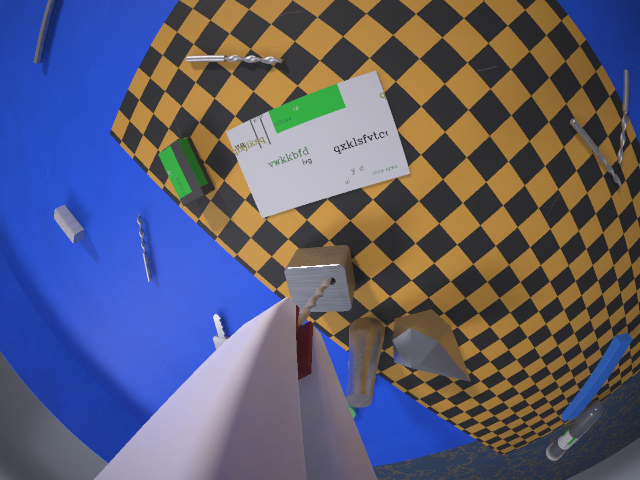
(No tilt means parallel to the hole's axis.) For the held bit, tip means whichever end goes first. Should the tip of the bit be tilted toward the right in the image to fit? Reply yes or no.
no
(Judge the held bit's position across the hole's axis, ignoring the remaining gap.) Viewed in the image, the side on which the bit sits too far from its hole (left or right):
Left
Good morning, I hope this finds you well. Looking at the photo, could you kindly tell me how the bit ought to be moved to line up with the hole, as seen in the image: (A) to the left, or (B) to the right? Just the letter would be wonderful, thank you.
B
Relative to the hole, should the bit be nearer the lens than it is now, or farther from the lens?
Farther
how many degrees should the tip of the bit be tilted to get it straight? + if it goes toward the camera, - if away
+7.8°
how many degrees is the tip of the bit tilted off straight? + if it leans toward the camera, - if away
-7.8°
